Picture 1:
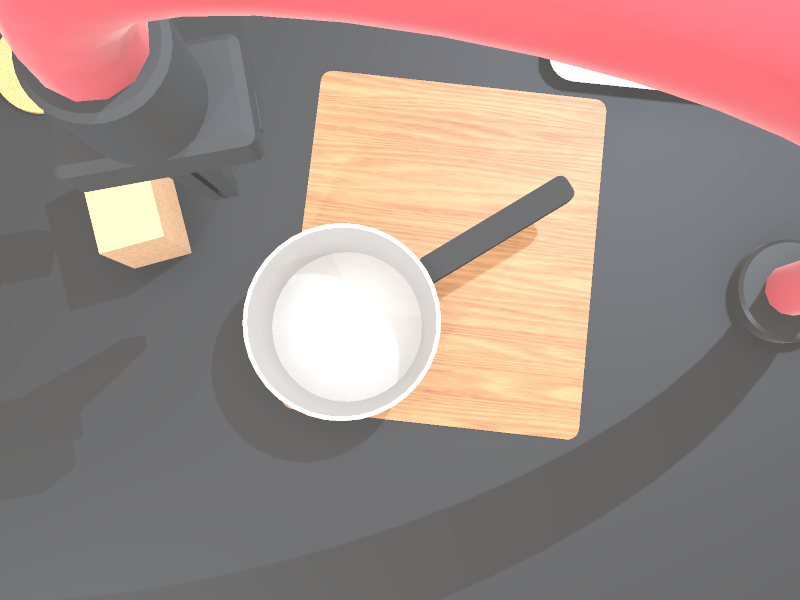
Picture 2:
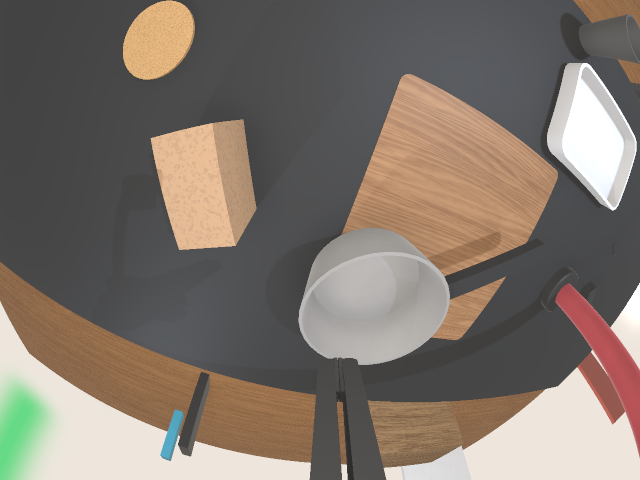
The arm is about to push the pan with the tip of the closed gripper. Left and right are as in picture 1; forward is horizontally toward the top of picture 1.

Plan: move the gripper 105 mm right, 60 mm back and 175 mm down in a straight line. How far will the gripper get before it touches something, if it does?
All the way
